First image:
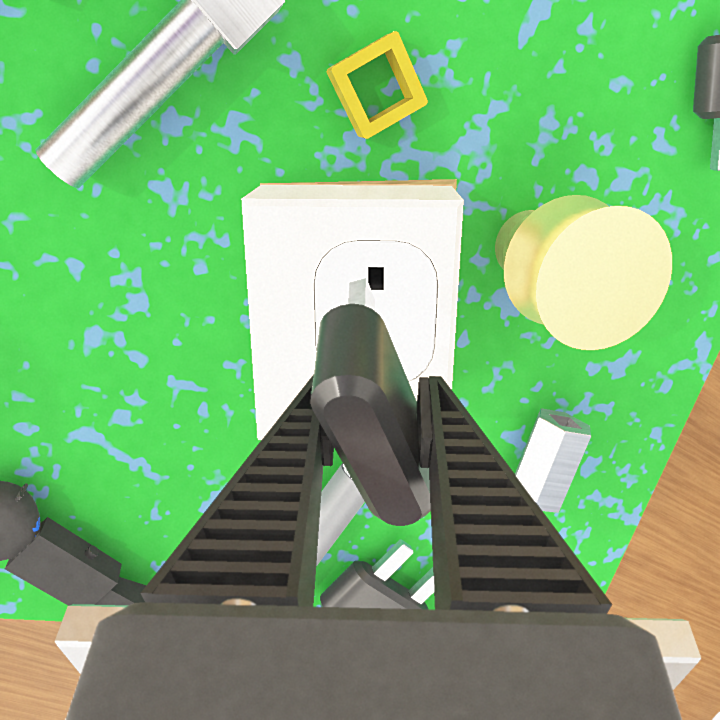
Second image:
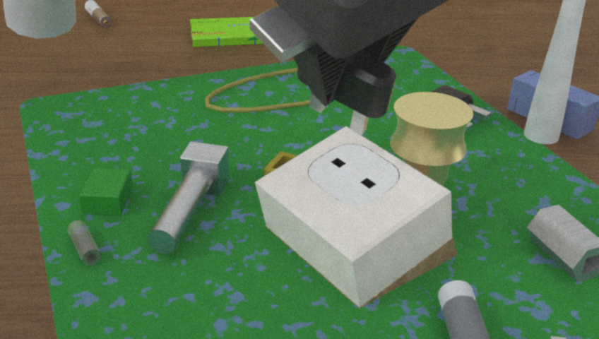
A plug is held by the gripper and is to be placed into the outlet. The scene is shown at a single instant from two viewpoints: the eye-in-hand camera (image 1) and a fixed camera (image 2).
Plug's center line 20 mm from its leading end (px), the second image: [342, 90]
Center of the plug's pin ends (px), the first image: [377, 325]
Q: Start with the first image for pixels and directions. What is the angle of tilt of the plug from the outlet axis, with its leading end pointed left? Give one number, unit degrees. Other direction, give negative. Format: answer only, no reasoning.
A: 0
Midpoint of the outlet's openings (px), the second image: [353, 172]
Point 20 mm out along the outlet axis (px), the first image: [374, 340]
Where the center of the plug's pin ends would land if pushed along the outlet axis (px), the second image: [344, 165]
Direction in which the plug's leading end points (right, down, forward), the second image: [-0.06, 0.56, 0.82]
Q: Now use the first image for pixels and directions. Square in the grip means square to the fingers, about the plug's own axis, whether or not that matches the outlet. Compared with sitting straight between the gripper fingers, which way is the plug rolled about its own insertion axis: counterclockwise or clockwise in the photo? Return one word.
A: counterclockwise
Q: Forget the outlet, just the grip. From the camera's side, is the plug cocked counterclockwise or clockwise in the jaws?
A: counterclockwise
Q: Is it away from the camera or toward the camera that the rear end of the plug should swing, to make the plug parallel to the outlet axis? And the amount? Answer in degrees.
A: 19 deg toward
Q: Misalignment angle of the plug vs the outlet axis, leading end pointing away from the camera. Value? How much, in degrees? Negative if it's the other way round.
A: -19
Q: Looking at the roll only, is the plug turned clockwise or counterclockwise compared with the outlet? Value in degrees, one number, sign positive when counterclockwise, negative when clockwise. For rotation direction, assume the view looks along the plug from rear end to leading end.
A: +19
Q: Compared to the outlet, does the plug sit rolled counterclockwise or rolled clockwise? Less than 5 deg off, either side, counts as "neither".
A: Counterclockwise
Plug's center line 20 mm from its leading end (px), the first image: [377, 383]
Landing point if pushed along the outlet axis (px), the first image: [377, 292]
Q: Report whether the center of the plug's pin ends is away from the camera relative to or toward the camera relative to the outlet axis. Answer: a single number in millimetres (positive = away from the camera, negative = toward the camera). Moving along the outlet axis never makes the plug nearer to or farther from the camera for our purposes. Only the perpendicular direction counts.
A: -7.1
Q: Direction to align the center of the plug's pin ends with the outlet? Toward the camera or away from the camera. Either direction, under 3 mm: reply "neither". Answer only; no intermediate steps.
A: Away
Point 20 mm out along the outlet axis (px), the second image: [348, 140]
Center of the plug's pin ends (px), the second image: [337, 118]
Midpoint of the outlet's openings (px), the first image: [375, 316]
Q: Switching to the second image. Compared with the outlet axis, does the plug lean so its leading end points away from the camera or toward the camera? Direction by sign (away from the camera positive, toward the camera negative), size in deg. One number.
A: +16
